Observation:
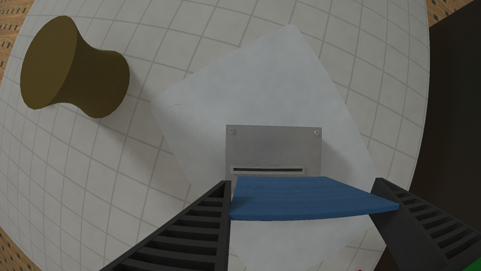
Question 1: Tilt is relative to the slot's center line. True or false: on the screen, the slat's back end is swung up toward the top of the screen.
True
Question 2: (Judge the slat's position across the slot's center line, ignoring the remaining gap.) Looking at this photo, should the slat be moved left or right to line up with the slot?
It should be moved left.
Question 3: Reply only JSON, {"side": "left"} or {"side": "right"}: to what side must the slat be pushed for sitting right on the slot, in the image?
{"side": "left"}
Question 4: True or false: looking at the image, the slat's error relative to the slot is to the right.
True
